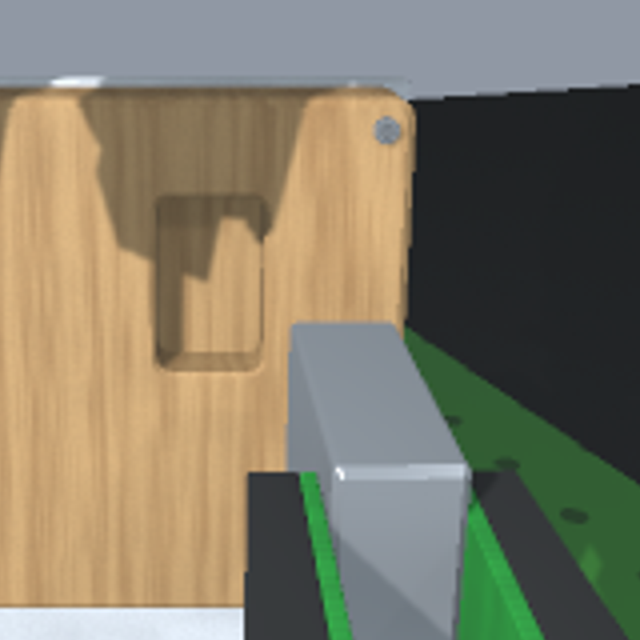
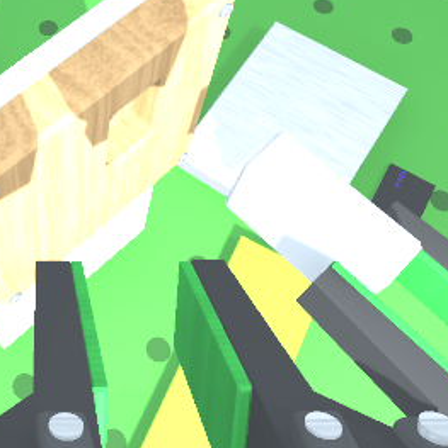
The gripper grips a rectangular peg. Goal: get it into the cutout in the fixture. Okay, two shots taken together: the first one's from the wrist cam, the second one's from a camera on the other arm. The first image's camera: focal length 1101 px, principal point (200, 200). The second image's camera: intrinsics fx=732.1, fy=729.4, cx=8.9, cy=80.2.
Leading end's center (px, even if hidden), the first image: (338, 407)
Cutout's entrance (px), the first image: (210, 287)
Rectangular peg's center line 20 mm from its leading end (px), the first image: (359, 472)
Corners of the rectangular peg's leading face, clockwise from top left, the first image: (296, 326), (386, 325), (377, 485), (291, 486)
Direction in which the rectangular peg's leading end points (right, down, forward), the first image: [-0.04, -0.28, 0.96]
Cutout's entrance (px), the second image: (134, 126)
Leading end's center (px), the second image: (250, 167)
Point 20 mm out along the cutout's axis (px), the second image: (183, 172)
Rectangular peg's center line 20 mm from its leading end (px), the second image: (305, 214)
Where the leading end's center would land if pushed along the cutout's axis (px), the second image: (178, 103)
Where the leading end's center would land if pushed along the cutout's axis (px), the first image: (317, 337)

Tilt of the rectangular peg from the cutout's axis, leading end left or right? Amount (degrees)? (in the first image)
1 degree left

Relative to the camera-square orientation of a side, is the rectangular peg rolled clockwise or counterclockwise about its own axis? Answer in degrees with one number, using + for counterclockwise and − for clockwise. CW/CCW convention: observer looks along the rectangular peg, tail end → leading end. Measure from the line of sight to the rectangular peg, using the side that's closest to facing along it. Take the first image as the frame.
-19

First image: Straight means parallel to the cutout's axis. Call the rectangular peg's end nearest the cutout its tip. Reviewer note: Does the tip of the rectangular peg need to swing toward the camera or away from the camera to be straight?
The tip needs to swing 2° away from the camera.

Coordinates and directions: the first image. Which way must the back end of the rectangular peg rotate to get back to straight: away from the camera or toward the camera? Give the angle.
Toward the camera, 2°

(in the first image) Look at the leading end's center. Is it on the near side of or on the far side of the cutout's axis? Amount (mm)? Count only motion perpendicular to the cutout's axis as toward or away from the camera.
13.5 mm to the far side

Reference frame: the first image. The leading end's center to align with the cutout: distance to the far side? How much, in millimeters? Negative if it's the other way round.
-13.5

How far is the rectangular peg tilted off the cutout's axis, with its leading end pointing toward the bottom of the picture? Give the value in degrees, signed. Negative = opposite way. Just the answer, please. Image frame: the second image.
+1
